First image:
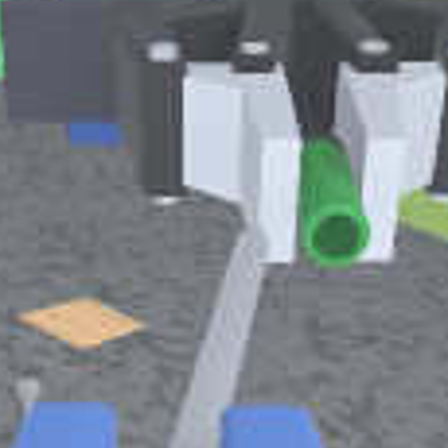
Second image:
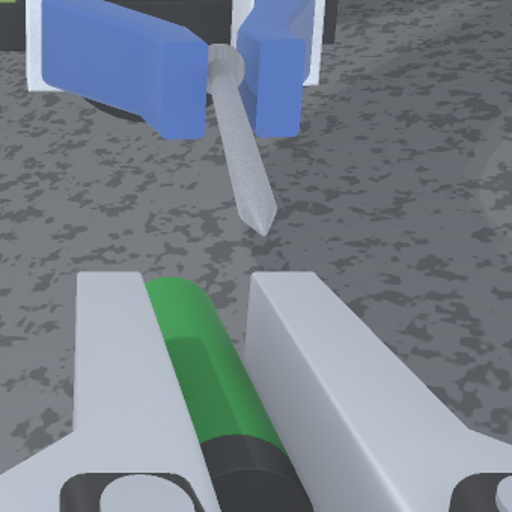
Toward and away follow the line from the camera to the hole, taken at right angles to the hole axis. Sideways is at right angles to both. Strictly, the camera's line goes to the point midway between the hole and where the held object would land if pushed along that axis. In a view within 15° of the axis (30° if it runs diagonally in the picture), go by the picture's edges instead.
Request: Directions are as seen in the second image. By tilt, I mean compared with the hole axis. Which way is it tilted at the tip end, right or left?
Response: left

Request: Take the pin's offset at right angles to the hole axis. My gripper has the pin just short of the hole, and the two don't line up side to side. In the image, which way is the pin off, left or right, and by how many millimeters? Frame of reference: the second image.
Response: Right, 13.0 mm
